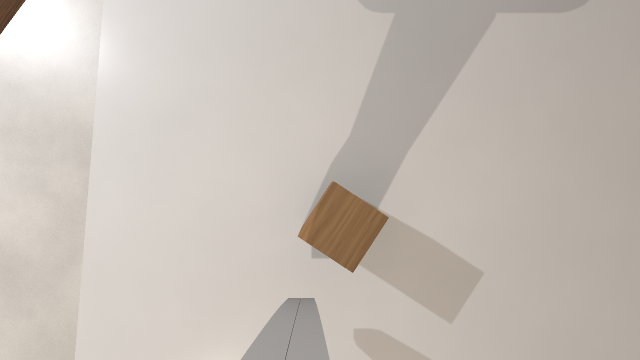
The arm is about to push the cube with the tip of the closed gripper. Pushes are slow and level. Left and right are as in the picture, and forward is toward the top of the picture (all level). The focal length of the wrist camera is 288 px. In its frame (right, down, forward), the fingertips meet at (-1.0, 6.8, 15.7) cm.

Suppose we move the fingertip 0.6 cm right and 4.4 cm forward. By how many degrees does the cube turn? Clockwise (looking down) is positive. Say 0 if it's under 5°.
34
